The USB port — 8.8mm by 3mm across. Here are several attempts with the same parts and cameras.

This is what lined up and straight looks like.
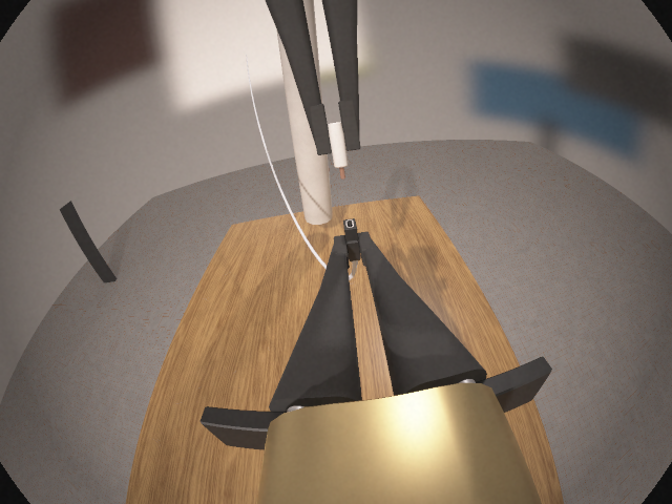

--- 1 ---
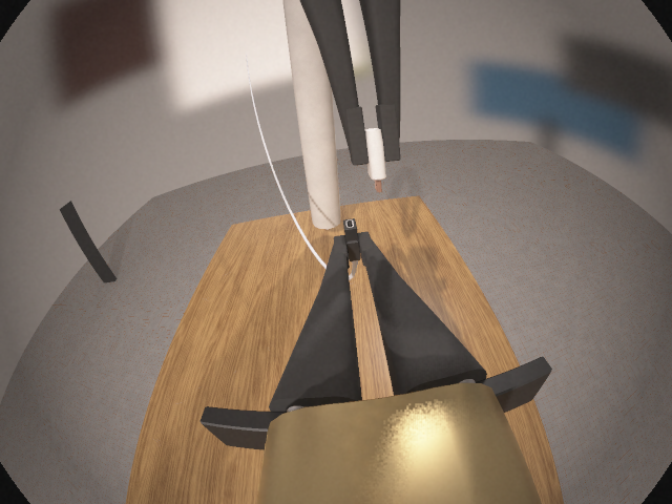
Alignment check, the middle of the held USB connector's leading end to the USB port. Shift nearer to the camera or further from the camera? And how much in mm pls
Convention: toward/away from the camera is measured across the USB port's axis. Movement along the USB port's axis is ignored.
further, 16 mm
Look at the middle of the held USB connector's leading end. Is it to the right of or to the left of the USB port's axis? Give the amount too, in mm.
right, 18 mm

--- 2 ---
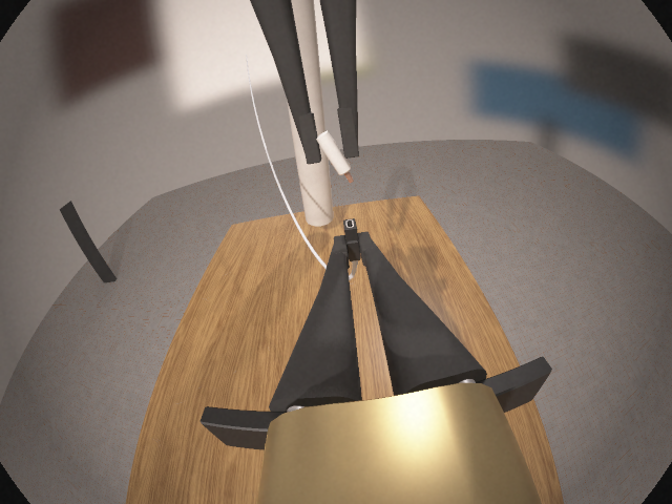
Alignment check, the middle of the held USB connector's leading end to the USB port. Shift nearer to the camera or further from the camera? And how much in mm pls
0 mm
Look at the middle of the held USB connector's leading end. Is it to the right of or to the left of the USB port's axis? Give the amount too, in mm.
right, 4 mm

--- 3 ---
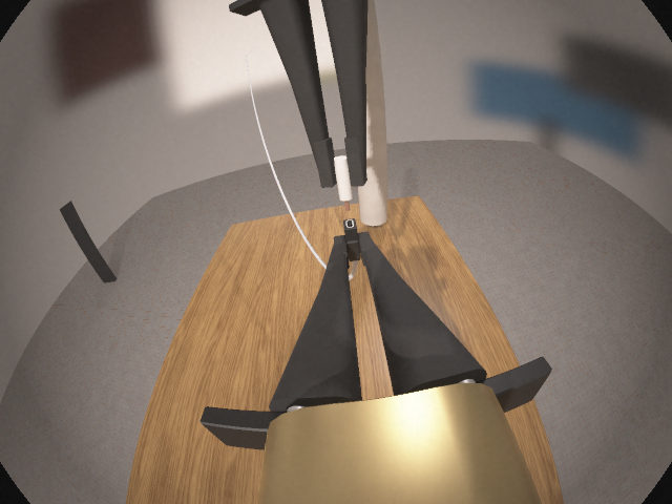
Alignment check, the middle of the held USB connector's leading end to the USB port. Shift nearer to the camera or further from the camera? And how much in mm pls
0 mm
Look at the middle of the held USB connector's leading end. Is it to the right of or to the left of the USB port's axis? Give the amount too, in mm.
0 mm

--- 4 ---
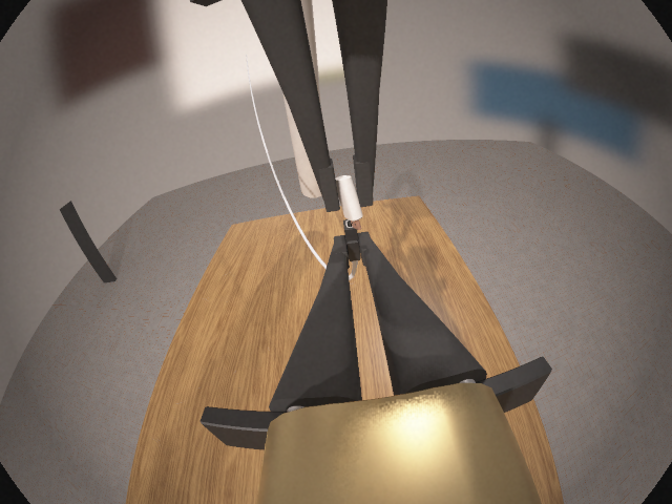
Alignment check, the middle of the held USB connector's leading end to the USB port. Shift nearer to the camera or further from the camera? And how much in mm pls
further, 8 mm
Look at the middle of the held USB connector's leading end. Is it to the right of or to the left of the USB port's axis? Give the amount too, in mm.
right, 4 mm

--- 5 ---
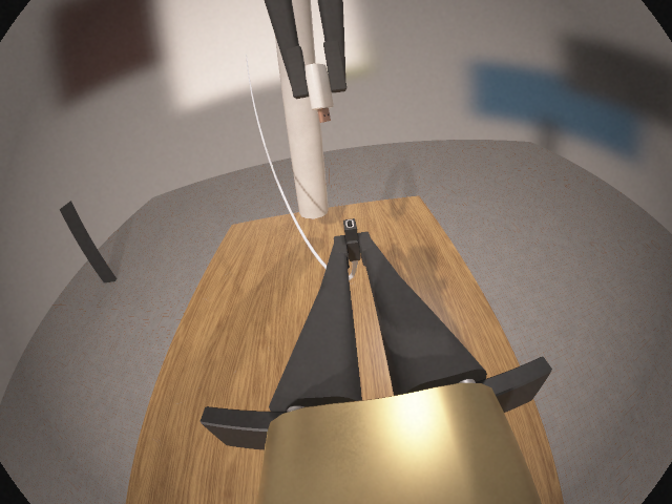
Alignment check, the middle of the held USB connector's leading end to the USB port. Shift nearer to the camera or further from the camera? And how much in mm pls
further, 4 mm
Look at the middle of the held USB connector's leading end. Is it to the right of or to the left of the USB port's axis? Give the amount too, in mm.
left, 4 mm

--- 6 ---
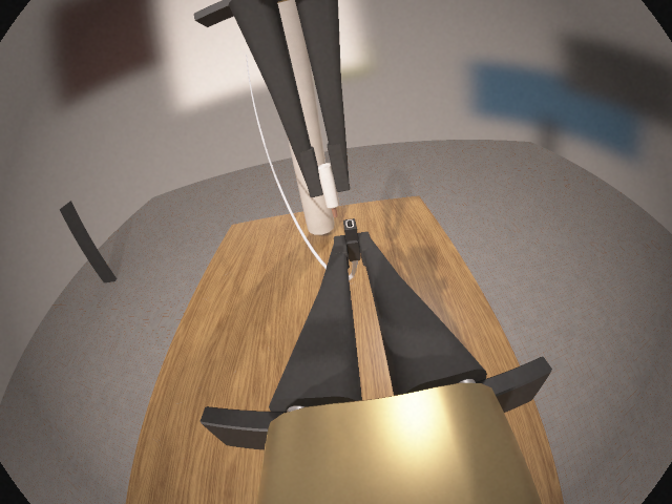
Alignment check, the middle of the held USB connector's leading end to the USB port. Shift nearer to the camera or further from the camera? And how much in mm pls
0 mm
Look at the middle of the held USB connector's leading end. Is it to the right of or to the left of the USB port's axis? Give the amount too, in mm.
left, 8 mm

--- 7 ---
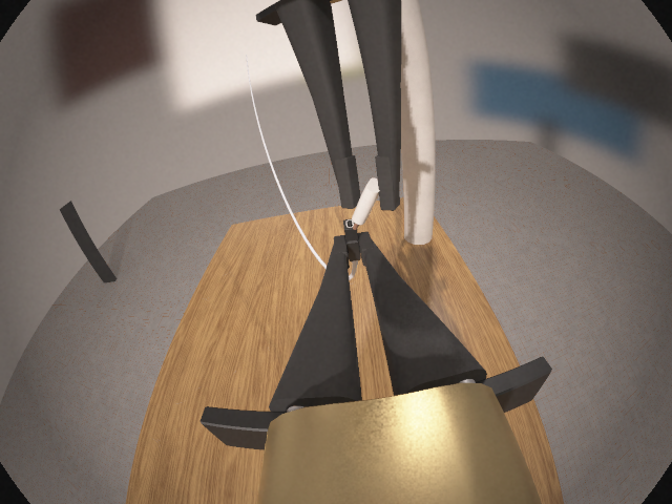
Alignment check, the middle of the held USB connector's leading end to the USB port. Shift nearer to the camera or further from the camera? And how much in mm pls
further, 8 mm
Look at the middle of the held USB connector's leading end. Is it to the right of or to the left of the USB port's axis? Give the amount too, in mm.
right, 4 mm
